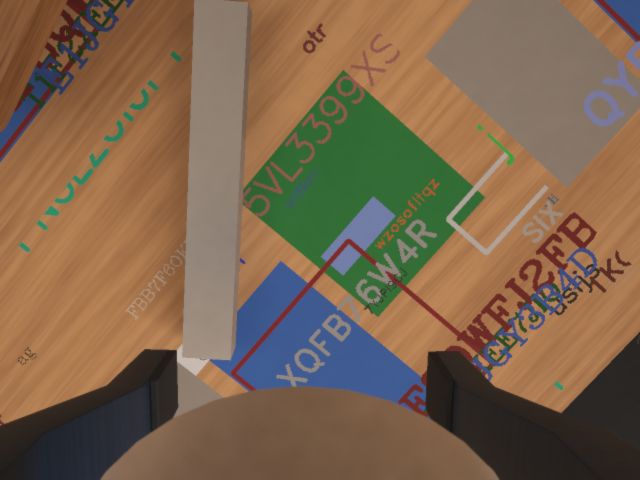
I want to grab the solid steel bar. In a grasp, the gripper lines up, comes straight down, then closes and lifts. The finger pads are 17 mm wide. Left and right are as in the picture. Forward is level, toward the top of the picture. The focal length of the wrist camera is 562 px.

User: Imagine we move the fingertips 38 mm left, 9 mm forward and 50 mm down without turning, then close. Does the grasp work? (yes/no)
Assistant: yes

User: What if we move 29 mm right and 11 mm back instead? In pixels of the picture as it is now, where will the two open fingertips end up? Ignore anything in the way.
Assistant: [283, 413] and [527, 414]

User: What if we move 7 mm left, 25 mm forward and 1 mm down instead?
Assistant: [148, 289] and [402, 291]
